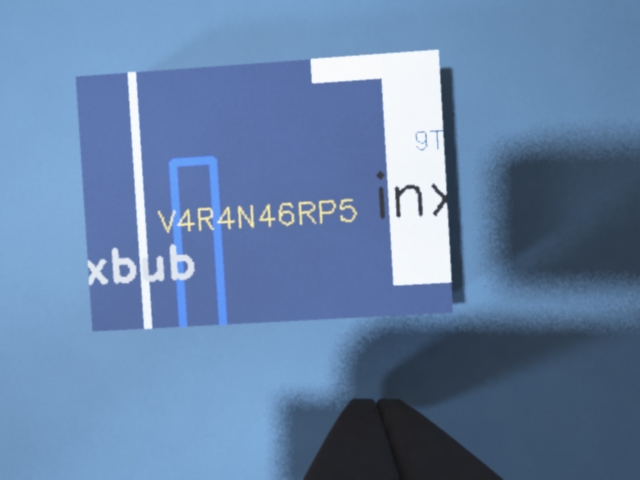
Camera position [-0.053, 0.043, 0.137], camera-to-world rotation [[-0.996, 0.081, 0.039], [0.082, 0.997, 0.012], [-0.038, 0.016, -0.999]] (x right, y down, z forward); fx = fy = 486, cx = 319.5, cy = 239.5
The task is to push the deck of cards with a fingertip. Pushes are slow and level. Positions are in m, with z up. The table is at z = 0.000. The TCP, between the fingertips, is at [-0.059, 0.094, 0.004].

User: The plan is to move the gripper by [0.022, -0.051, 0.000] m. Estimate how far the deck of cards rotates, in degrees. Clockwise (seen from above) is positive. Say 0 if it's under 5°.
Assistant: 0

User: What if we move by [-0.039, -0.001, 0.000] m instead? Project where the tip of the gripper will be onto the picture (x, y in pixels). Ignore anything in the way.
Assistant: [517, 401]

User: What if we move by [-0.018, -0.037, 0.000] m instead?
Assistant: [429, 273]
